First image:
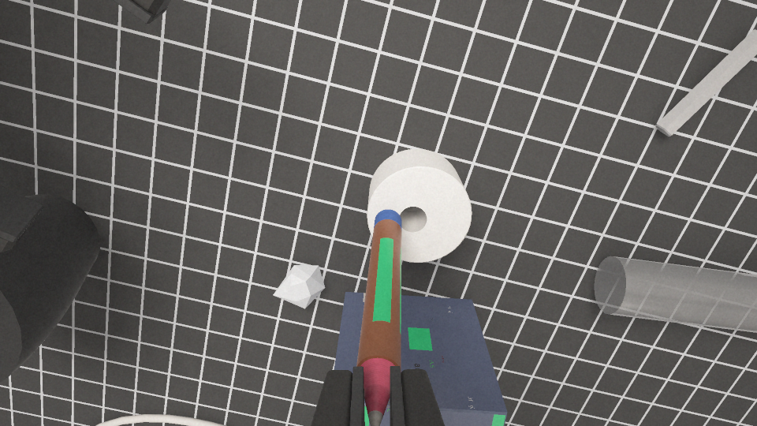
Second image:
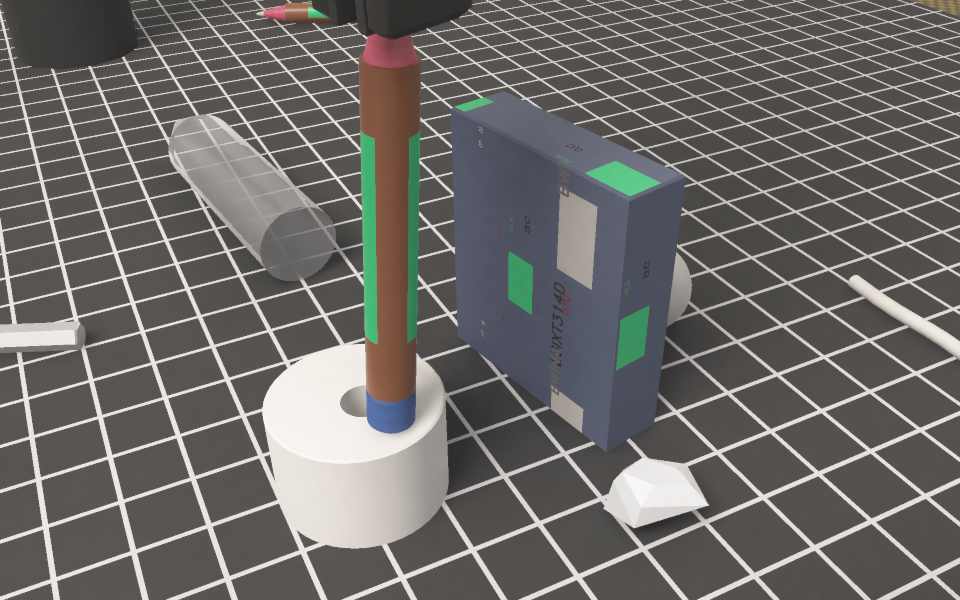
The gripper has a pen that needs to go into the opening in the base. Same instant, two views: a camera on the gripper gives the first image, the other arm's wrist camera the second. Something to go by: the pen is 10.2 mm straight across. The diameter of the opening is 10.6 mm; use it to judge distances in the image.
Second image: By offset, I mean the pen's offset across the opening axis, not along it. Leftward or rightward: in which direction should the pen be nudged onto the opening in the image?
Leftward
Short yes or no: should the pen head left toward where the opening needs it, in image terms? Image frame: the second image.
Yes
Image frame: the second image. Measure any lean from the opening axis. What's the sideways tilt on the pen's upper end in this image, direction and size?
Right, 4°
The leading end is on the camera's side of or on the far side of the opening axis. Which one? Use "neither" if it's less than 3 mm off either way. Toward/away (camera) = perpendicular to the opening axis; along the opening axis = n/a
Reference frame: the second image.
camera's side
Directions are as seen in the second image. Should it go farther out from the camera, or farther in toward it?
Farther out from the camera, 7.8 mm.
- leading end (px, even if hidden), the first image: (388, 220)
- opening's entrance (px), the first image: (412, 219)
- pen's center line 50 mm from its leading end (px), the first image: (383, 299)
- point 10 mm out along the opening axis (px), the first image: (414, 230)
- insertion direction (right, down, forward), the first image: [0.03, -0.38, 0.92]
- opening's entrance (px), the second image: (364, 400)
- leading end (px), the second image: (391, 420)
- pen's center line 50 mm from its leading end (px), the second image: (390, 210)
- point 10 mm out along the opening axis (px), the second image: (360, 364)
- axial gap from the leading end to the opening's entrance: 0.4 mm
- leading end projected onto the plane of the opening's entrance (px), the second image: (391, 422)
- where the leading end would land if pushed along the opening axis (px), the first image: (388, 219)
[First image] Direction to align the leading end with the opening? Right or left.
right
